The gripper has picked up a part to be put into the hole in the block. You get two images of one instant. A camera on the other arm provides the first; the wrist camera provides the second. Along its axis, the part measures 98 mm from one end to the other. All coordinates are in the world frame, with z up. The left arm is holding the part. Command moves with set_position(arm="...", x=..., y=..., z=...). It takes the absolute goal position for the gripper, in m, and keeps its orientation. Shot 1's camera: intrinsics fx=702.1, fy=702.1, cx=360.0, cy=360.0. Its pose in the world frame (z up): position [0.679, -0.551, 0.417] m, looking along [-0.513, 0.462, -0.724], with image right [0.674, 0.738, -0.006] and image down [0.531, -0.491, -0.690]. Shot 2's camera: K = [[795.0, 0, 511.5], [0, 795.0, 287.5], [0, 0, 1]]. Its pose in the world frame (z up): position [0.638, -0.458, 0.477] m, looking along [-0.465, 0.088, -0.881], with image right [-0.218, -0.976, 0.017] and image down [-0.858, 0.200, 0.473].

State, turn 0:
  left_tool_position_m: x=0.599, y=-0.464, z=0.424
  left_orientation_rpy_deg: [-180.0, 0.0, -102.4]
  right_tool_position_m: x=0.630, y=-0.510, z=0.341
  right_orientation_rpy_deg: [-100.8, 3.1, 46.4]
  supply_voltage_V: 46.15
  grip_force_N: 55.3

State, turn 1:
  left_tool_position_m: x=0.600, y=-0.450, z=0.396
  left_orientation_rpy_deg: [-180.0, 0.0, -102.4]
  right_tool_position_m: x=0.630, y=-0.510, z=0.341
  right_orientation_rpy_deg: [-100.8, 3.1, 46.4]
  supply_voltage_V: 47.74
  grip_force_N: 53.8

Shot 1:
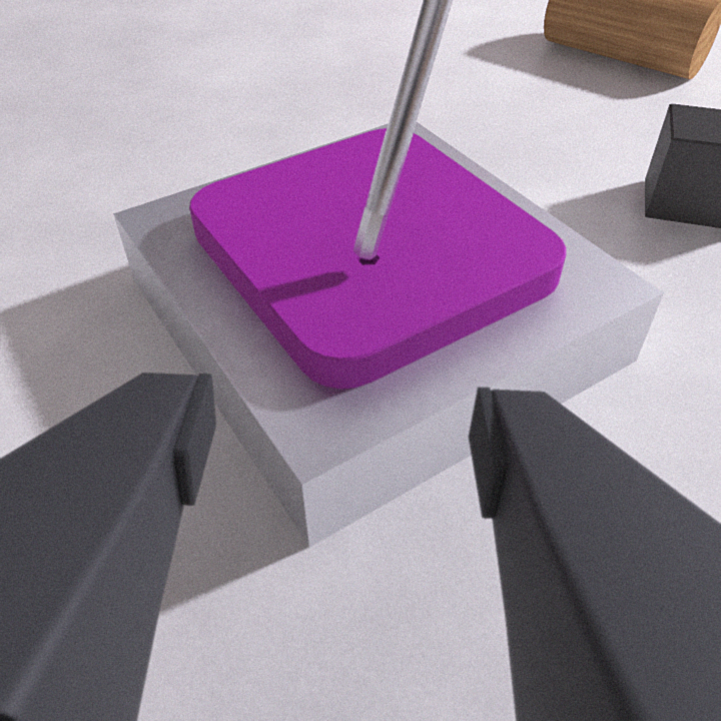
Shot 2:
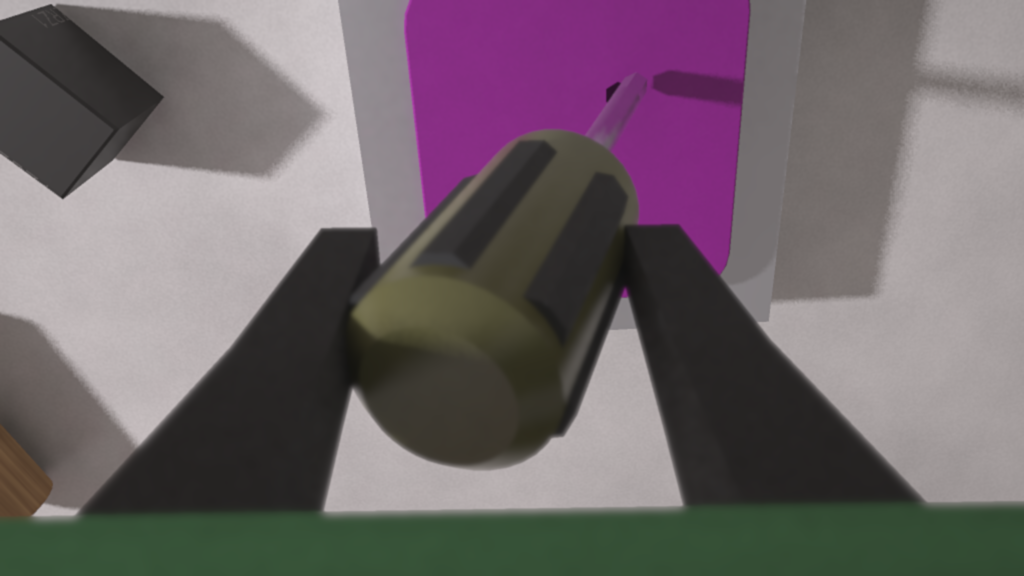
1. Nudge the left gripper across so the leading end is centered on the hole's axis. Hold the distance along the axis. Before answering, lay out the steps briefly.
Now at x=0.600, y=-0.450, z=0.396
Move by x=-0.002, y=0.003, z=0.000
x: 0.600 - 0.002 = 0.598
y: -0.450 + 0.003 = -0.447
z: 0.396 + 0.000 = 0.396
Answer: set_position(arm="left", x=0.598, y=-0.447, z=0.396)
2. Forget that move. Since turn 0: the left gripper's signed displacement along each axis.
x=0.001, y=0.014, z=-0.028
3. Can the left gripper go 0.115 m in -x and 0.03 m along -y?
set_position(arm="left", x=0.485, y=-0.480, z=0.396)
